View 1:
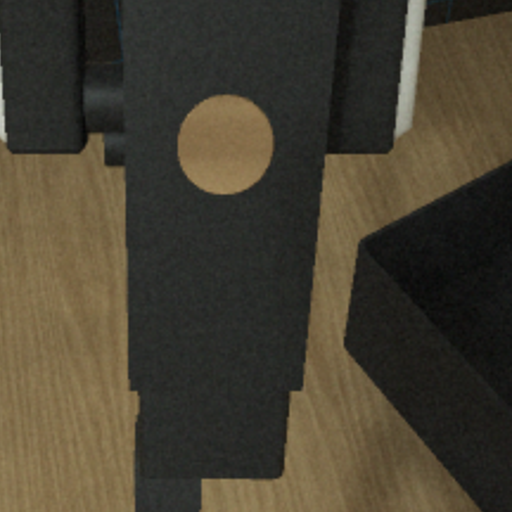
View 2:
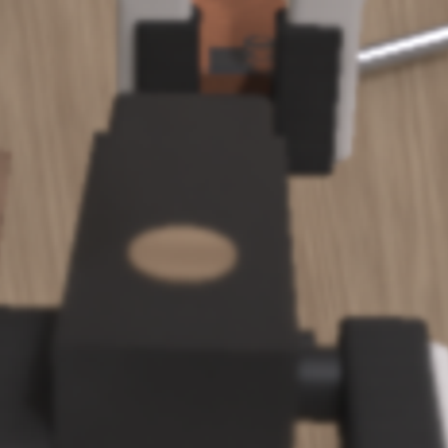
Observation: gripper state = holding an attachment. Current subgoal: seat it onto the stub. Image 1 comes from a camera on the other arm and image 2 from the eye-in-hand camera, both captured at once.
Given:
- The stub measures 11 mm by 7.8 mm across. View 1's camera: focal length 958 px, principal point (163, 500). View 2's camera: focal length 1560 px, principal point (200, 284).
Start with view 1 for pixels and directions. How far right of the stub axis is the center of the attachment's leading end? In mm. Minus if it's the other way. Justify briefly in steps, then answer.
Leading end at (208, 435), stub at (167, 431)
Gap along the axis ≈ 2.6 mm
Pushed straight on, it lands at (207, 454)
Its miss has a component of 40.2 px right
Scale that way ≈ 8.66 px/mm
Offset = 40.2 / 8.66 = 4.6 mm
So: 4.6

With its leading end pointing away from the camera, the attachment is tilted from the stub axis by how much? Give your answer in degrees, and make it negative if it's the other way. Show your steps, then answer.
Leading end at (208, 435)
30 mm back along its center line: (218, 160)
If it were straight, that would be at (217, 165)
The difference has a component of 5.2 px away from the camera
At about 3.49 px/mm, that's 5.2 / 3.49 = 1.5 mm
Its back end leans asin(1.5 / 30) = 3° that way, so its leading end points toward the camera
So: -3

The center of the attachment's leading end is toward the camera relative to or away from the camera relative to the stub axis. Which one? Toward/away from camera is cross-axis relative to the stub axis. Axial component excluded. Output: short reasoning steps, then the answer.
View 1: leading end at (208, 435), stub at (167, 431)
View 2: leading end at (190, 182), stub at (234, 218)
Let g be the gap along the axis, d the offset away from view 1's camera, and s the offset to the right in view 1
s ≈ 4.6 mm
In view 1 it looks -0.5 mm out along the axis: 0.84 g + 0.55 d - 0.01 s = -0.5
In view 2 it looks -3.6 mm out along the axis: 0.4 g + 0.91 d - 0.07 s = -3.6
Solving: g = 2.6 mm, d = -4.7 mm
So: Toward
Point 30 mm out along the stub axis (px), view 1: (168, 175)
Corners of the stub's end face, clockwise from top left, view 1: (145, 411), (190, 411), (191, 452), (144, 452)
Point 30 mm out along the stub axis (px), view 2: (236, 365)
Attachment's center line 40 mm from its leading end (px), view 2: (177, 412)
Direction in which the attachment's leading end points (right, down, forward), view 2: [0.02, -0.48, 0.87]
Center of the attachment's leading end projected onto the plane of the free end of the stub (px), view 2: (190, 172)
